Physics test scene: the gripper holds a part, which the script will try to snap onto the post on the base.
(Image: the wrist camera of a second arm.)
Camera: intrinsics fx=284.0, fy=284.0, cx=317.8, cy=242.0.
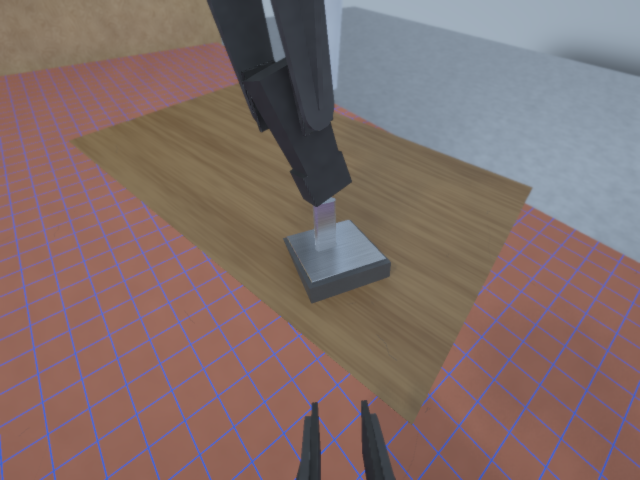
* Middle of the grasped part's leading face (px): [327, 190]
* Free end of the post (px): [323, 201]
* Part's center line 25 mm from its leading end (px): [310, 150]
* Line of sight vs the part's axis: 60 deg
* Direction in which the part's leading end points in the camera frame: [0.36, 0.69, 0.62]
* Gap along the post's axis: 8 mm
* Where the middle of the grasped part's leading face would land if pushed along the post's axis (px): [327, 203]

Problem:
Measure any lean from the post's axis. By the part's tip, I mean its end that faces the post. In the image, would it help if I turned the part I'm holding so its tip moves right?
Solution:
No

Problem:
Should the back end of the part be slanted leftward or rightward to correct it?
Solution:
It should be slanted rightward.

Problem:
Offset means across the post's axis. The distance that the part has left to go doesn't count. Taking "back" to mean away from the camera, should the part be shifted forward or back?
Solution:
back

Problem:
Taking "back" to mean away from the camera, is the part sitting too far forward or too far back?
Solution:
too far forward

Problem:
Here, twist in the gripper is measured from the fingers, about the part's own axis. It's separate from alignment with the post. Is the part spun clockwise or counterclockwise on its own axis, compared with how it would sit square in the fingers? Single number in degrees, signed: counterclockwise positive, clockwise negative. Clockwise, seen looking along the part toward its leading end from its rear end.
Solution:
-18

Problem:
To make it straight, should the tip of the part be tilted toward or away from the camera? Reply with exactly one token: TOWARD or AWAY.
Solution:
TOWARD

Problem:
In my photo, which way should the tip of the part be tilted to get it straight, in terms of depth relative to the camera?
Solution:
Toward the camera

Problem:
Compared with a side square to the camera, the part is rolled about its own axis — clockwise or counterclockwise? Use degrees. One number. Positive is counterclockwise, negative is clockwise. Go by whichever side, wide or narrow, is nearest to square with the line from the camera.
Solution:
22

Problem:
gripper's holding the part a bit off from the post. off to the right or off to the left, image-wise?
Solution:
to the right

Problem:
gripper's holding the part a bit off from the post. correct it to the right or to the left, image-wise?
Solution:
to the left

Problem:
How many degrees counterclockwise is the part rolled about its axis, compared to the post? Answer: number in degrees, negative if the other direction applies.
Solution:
9

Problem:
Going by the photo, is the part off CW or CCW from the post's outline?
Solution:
It's off 9° CCW.
